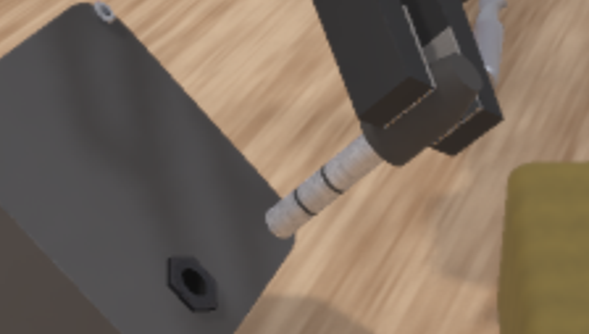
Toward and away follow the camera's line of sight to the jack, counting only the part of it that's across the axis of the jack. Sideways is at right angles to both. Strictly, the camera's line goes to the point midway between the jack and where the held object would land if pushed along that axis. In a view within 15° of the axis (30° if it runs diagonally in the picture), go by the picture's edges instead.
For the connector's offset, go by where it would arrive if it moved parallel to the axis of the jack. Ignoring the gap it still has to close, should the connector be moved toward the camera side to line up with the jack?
Yes
